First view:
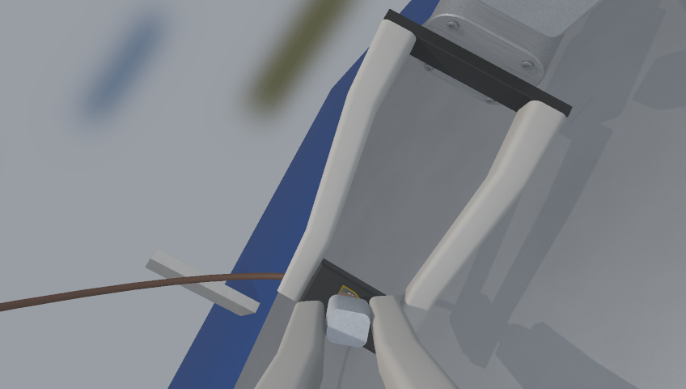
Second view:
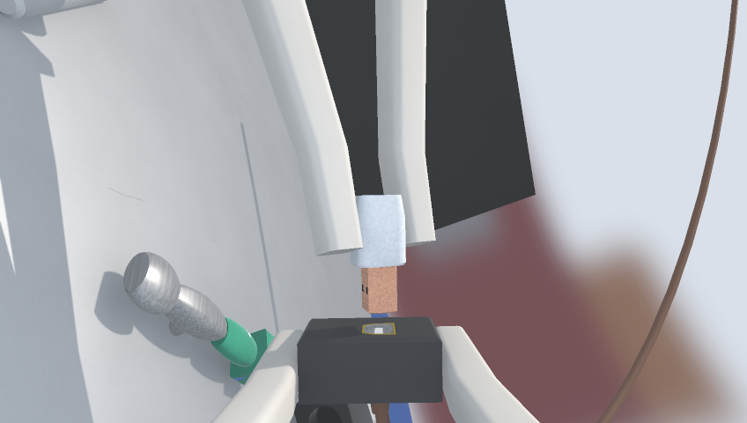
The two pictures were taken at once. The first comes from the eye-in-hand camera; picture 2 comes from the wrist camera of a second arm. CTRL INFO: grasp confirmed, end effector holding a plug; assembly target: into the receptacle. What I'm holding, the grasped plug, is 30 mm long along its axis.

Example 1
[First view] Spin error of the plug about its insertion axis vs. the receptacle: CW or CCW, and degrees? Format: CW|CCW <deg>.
CCW 20
